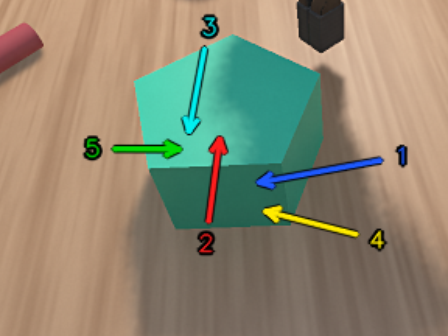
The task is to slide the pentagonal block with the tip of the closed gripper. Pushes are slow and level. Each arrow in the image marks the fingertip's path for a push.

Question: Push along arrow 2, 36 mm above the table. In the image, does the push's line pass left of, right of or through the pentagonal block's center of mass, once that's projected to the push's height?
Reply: Through it

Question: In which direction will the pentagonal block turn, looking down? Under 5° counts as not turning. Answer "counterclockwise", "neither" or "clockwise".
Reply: neither
